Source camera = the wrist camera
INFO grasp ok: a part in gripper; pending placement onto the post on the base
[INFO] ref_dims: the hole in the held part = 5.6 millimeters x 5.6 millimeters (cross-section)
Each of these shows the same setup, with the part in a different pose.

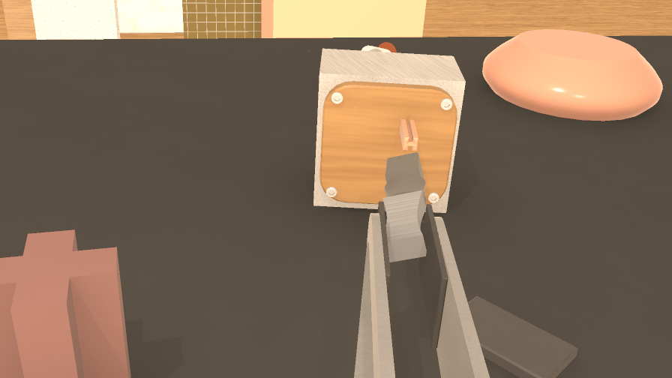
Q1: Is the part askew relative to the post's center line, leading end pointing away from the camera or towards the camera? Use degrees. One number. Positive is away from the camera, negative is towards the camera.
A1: 5
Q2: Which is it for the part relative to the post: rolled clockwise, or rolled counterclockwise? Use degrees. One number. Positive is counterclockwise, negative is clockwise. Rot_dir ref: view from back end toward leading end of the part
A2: 18
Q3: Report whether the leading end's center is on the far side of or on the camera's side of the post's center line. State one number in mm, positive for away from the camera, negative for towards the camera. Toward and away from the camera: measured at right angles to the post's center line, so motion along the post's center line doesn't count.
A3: 2
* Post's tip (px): (410, 145)
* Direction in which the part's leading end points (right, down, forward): [0.11, -0.40, 0.91]

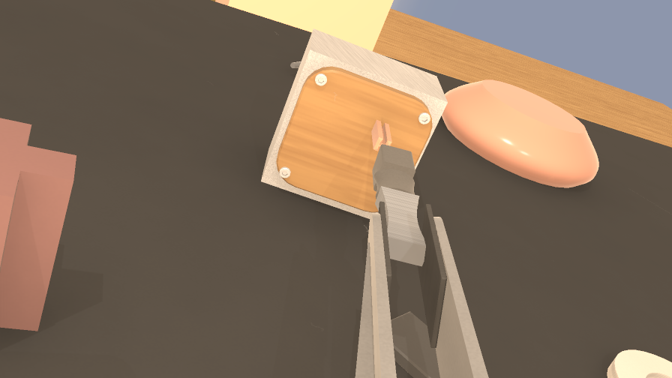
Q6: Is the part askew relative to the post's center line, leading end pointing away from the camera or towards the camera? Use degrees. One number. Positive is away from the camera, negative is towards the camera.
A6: -1
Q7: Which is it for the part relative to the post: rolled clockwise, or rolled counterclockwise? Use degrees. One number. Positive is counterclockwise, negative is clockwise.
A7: 5
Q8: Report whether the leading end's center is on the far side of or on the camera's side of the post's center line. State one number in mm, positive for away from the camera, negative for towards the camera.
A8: 1
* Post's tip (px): (382, 146)
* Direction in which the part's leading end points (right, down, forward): [0.02, -0.46, 0.89]

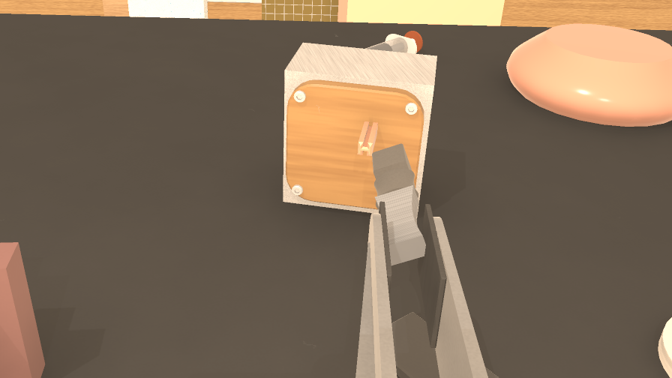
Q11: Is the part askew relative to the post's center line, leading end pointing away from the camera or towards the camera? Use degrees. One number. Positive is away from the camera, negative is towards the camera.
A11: 4
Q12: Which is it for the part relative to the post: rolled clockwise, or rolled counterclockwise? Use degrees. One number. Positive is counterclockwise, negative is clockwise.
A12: 23
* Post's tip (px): (364, 150)
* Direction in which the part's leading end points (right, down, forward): [0.02, -0.46, 0.89]

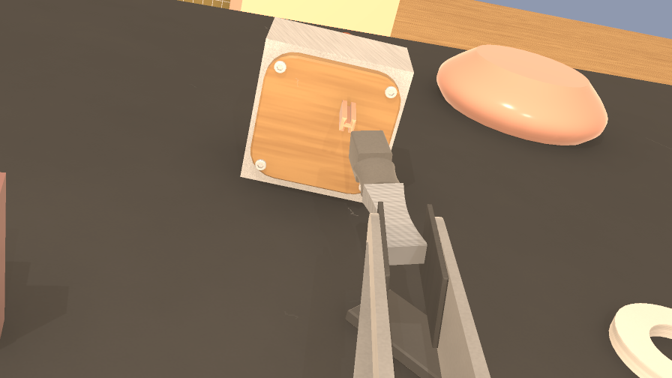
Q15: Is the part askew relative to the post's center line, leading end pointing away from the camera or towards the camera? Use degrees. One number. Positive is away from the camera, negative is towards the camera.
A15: -9
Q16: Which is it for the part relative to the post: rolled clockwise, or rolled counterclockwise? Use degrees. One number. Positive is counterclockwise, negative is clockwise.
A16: 10
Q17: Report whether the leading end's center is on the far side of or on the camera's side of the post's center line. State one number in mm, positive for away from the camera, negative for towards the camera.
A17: 2
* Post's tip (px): (347, 126)
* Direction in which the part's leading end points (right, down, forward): [-0.15, -0.57, 0.81]

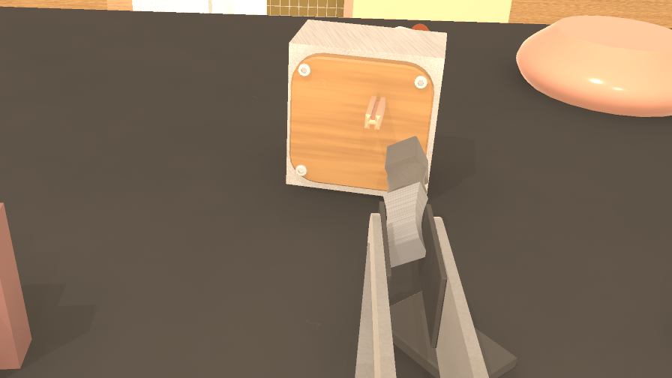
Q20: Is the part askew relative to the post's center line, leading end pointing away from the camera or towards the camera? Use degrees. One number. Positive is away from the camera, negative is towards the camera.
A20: -2
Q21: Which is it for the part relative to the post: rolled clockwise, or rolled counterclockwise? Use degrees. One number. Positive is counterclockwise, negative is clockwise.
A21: 29
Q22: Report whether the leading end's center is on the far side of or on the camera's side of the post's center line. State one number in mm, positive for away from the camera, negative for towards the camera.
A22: 8
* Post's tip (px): (372, 123)
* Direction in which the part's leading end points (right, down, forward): [0.11, -0.51, 0.85]

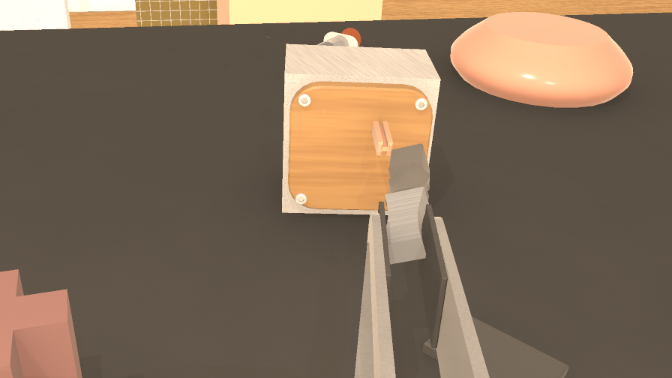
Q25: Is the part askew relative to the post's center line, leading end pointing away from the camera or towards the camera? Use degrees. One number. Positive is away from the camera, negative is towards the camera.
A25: 5
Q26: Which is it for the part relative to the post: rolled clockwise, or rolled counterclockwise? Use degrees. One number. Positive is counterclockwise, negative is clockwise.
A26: 20
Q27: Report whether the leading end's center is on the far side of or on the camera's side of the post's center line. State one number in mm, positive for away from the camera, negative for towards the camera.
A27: 6
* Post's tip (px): (385, 150)
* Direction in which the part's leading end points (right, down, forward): [0.14, -0.46, 0.88]

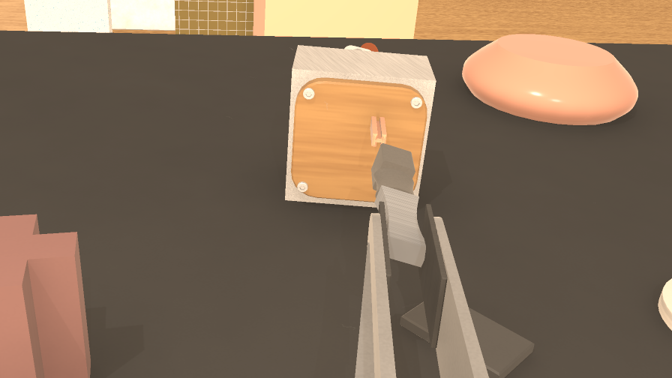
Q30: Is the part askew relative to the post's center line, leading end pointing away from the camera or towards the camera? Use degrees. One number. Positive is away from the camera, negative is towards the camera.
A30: 0
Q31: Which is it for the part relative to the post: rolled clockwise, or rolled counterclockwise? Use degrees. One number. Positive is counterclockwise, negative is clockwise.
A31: -14
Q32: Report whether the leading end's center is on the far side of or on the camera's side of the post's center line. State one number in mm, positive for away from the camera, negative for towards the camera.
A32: -1
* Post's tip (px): (379, 141)
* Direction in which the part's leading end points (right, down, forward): [0.01, -0.46, 0.89]

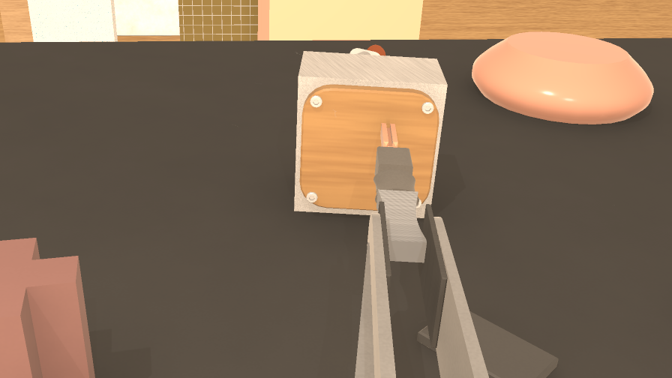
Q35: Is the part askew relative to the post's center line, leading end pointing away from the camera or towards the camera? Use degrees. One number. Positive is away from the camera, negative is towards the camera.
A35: 0
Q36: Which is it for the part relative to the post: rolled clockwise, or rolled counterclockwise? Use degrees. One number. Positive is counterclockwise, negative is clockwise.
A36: 0
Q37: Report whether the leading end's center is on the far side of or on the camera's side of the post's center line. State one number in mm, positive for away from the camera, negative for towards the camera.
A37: 0
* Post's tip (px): (390, 149)
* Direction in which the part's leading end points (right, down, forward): [0.02, -0.46, 0.89]
